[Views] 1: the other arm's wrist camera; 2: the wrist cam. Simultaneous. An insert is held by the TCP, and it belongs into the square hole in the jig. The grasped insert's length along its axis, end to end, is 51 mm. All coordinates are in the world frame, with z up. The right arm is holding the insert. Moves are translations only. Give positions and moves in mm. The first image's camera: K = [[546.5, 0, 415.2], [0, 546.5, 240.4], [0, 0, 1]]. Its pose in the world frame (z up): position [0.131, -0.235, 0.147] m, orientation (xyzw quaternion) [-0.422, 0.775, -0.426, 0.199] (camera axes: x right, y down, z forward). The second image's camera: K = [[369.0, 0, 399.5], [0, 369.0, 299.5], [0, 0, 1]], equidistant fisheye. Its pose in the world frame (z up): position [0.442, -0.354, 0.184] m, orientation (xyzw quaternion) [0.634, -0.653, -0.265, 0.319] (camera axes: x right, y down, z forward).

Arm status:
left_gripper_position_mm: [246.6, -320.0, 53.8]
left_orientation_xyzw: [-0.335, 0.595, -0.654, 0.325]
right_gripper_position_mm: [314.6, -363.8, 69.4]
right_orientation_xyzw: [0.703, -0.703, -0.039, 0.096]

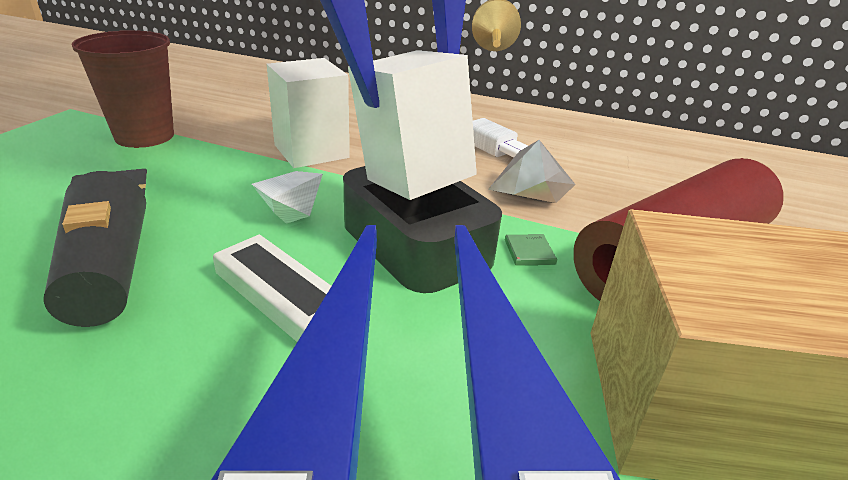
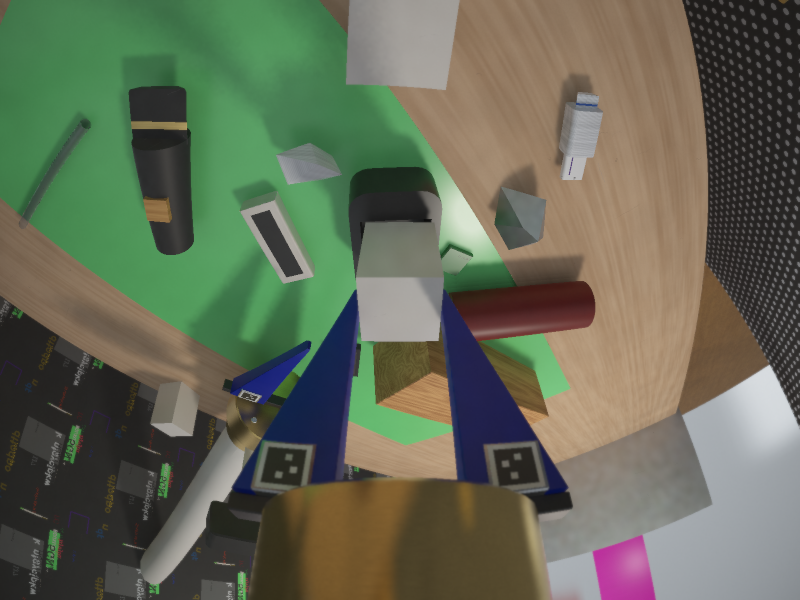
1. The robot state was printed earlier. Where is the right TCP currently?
[314.6, -363.8, 69.4]

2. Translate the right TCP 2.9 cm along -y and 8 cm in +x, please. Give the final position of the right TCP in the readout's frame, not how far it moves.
[394.6, -392.8, 69.4]

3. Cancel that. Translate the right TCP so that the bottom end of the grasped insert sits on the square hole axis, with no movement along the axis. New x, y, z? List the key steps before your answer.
Now at [314.6, -363.8, 69.4]
Move by [-2.8, 1.6, 0.0]
x: 314.6 - 2.8 = 311.8
y: -363.8 + 1.6 = -362.2
z: 69.4 + 0.0 = 69.4
Answer: [311.8, -362.2, 69.4]
